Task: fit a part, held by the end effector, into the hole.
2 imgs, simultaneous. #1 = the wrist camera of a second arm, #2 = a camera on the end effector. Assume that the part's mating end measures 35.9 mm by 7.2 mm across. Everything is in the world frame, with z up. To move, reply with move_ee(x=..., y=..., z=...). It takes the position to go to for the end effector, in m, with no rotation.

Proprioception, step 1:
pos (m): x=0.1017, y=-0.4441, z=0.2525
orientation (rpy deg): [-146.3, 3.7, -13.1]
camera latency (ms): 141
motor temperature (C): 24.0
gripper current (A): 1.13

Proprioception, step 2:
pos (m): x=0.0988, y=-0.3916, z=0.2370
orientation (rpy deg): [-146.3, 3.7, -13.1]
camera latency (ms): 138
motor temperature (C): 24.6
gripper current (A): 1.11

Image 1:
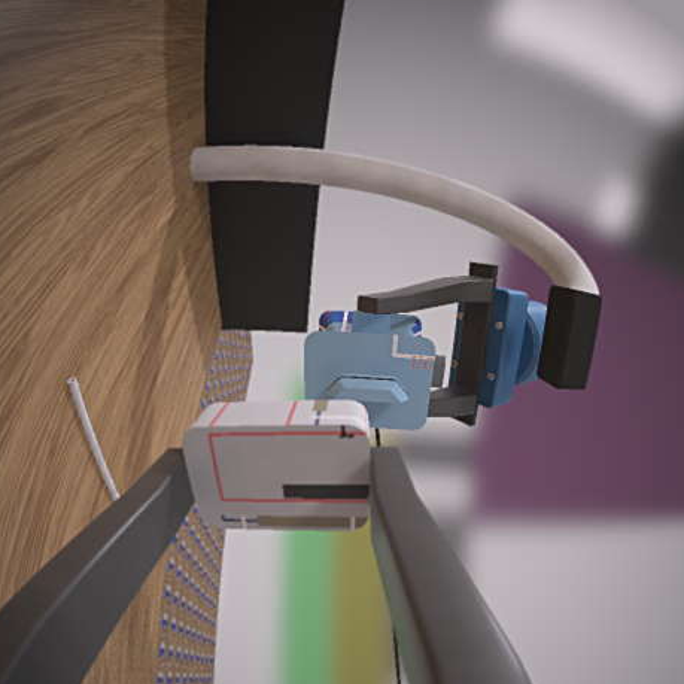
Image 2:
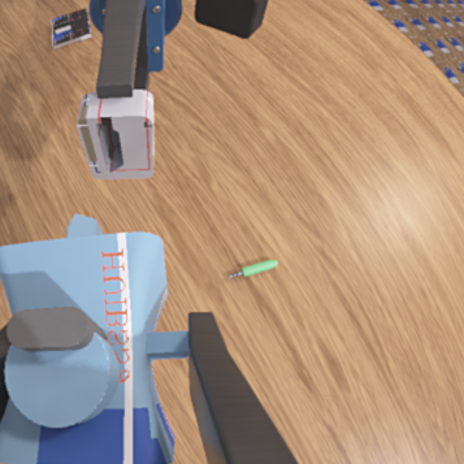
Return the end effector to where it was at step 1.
move_ee(x=0.1017, y=-0.4441, z=0.2525)
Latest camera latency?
138 ms
